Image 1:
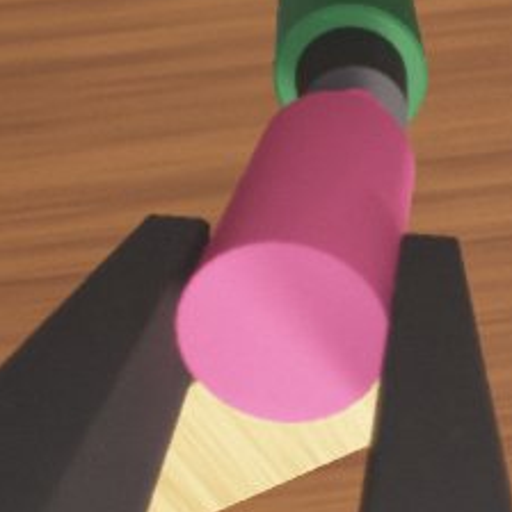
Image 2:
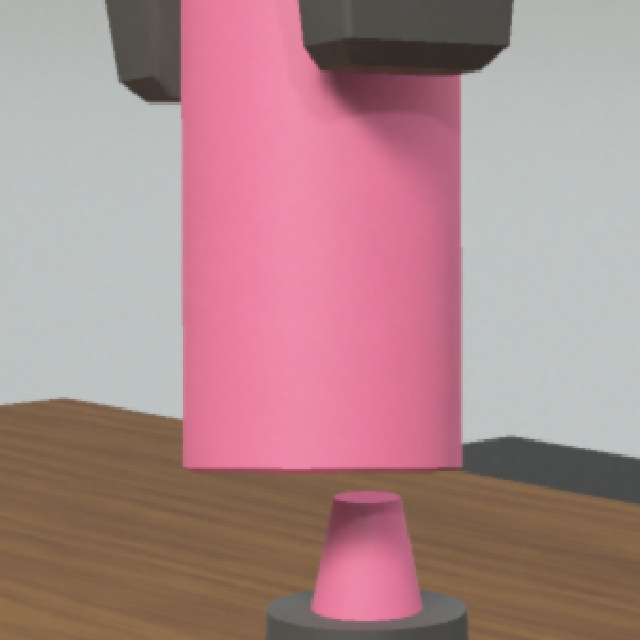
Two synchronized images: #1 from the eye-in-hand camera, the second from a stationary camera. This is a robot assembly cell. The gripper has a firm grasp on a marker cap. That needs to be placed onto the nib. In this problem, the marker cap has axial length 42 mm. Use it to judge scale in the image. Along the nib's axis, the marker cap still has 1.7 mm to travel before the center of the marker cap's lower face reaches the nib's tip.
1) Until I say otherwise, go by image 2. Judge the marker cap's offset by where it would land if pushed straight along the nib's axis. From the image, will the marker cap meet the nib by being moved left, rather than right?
No
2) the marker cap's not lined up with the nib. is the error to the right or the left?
to the left
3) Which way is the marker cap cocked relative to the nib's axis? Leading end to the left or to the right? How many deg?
0°
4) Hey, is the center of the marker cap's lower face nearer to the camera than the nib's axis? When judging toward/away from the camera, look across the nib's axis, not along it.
No
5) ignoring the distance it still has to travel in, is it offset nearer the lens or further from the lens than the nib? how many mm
further from the lens, 0.9 mm
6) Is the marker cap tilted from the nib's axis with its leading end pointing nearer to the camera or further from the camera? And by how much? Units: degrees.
9° nearer
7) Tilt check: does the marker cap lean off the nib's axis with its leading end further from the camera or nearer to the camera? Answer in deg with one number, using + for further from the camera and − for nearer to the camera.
-9
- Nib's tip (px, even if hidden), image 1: (356, 144)
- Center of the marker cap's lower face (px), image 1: (336, 164)
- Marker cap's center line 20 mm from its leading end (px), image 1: (315, 233)
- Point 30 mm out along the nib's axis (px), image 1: (365, 272)
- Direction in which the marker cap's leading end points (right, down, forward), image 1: [0.00, -0.47, 0.88]
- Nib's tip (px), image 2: (367, 497)
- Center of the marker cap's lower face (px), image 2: (323, 471)
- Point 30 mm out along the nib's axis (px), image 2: (366, 71)
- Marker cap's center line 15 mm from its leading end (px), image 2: (322, 260)
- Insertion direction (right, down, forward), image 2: [-0.02, 0.98, 0.18]
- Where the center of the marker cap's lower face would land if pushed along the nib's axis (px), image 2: (323, 494)
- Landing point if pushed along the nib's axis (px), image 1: (336, 158)
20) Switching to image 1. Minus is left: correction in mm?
2.6 mm
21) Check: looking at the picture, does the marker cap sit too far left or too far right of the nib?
Too far left
